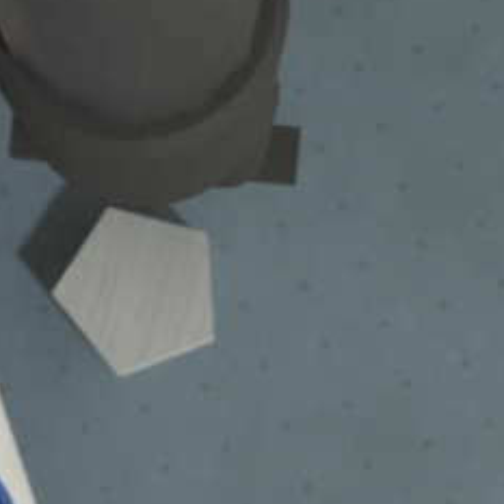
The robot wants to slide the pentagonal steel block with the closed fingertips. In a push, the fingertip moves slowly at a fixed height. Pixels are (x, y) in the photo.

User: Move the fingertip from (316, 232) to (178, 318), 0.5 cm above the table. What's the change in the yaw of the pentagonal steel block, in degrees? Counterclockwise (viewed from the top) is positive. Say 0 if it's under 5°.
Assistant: -20
